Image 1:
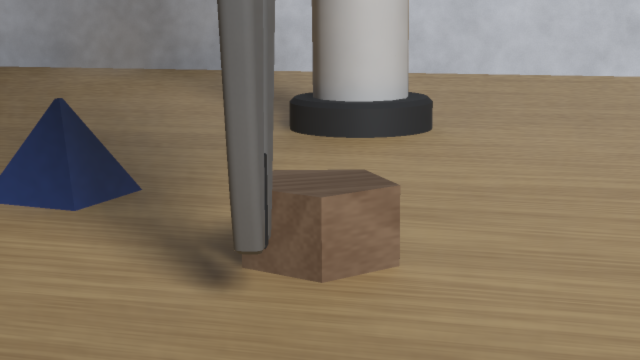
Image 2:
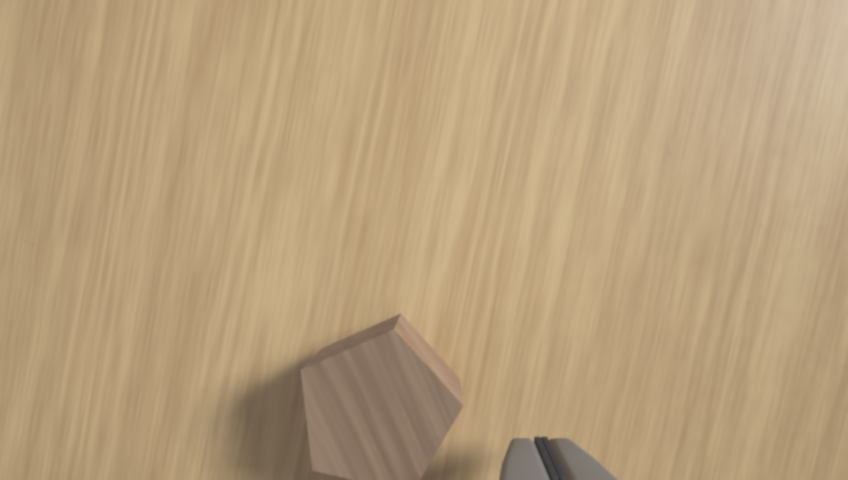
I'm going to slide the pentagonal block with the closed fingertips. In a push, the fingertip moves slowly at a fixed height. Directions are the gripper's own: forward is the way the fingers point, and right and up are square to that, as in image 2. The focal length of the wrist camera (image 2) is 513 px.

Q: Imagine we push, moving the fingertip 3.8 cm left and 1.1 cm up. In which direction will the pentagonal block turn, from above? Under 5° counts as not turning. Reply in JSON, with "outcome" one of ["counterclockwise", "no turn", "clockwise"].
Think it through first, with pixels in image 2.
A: The push goes from [540, 448] to [416, 412].
In image 2, it goes mostly left.
The center of mass is at [381, 398]. Projected to the push's height, it's at [379, 403].
The push's line passes through the center of mass.
Pushing left, through the center of mass, slides it with almost no turn.
Answer: {"outcome": "no turn"}

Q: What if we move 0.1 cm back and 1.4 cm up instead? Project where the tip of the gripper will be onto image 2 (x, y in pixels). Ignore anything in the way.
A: [541, 405]
